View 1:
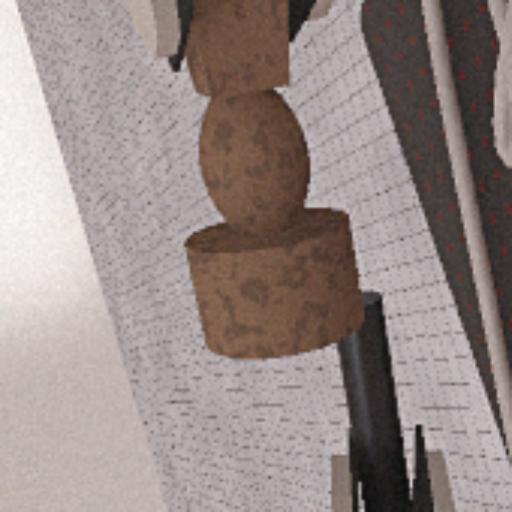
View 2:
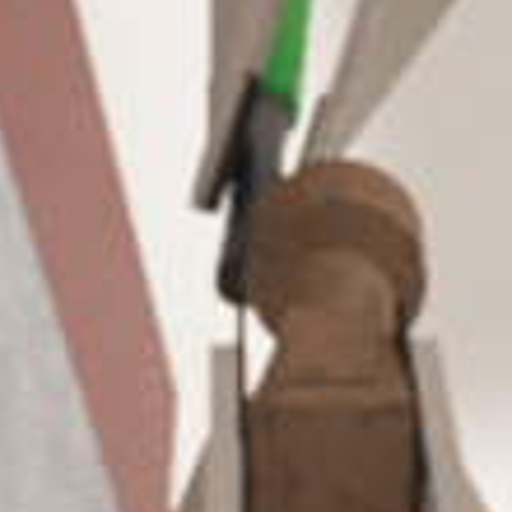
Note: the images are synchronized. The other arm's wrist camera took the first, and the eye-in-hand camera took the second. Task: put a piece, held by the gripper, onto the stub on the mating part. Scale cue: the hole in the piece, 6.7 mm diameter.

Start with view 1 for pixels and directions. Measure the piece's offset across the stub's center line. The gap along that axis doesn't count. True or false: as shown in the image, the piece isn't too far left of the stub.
False

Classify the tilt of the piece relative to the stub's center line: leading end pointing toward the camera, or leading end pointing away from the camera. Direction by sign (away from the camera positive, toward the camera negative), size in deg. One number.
0

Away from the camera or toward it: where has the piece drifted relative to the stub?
Toward it
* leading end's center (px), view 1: [285, 330]
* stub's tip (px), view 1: [355, 299]
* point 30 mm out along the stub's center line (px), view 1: [314, 37]
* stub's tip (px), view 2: [240, 283]
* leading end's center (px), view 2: [337, 236]
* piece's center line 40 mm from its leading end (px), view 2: [331, 430]
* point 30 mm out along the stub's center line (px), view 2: [217, 425]
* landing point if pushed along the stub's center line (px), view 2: [337, 236]
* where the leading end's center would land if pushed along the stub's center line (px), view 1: [286, 331]

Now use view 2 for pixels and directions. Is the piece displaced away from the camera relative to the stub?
No

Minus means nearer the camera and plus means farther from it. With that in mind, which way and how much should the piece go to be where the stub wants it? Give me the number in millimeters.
+6.4 mm
